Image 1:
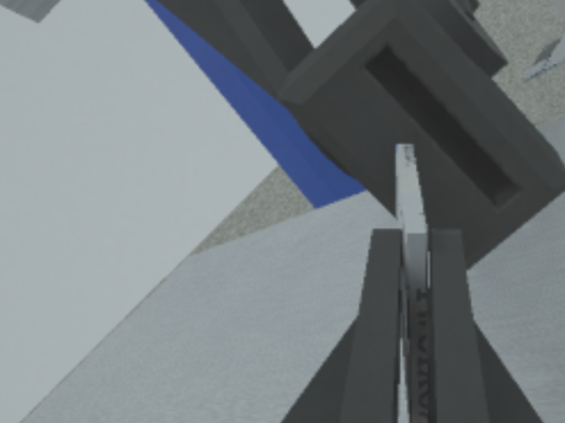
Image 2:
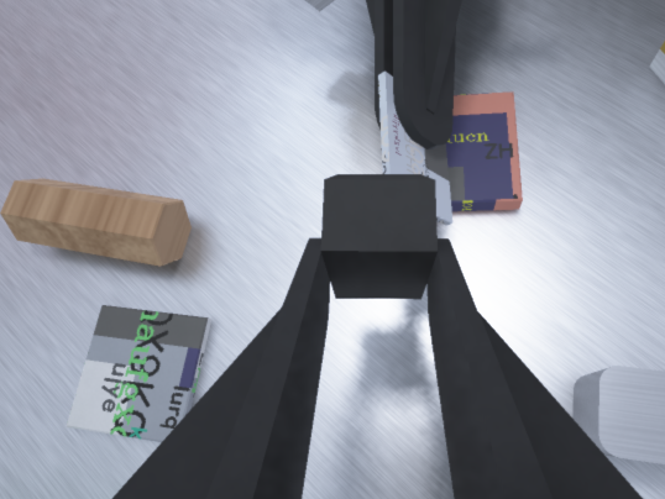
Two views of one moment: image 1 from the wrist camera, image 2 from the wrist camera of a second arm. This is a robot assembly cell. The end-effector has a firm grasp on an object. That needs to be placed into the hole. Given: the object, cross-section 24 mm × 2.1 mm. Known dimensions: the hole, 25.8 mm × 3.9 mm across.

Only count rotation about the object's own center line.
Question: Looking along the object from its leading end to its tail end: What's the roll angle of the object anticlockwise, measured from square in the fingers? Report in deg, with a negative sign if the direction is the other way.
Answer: -2
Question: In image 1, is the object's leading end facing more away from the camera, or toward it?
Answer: away
